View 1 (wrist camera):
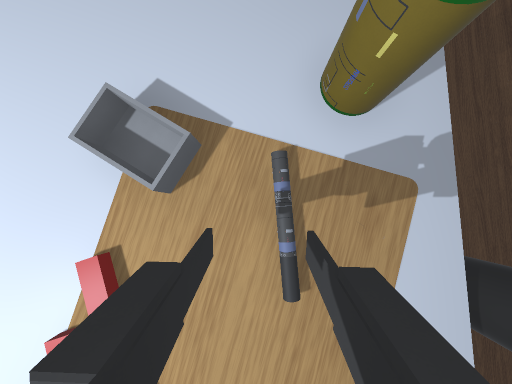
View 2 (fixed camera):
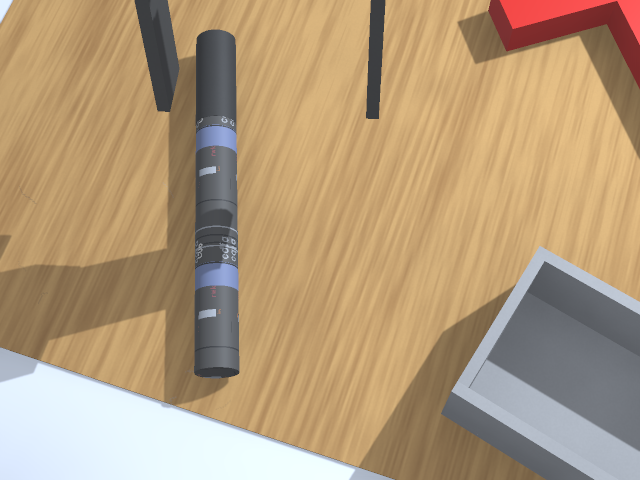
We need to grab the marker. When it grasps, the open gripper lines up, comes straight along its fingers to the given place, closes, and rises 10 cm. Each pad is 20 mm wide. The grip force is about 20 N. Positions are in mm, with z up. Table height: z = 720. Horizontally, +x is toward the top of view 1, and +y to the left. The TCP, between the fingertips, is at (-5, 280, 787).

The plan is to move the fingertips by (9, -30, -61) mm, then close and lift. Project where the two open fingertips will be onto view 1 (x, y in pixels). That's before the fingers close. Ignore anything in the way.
(257, 221) and (322, 223)

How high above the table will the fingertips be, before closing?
6 mm

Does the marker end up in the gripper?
Yes
